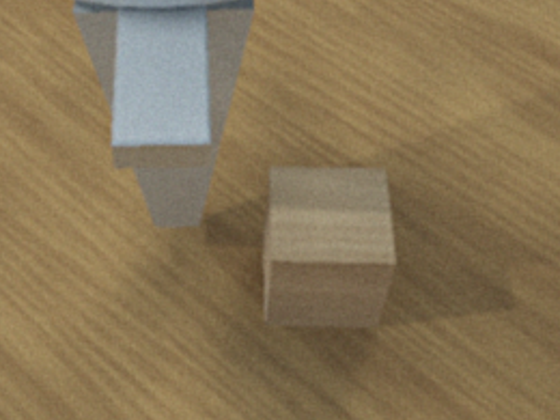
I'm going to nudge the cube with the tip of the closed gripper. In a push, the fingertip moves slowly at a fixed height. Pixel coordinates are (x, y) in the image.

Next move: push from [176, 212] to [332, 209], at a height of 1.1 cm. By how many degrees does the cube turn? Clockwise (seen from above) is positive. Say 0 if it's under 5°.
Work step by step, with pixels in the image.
In the image, it goes mostly right.
The center of mass is at [324, 248]. Projected to the push's height, it's at [322, 255].
The push's line passes above the center of mass.
Pushing right, above the center of mass, turns it clockwise.
Answer: 43
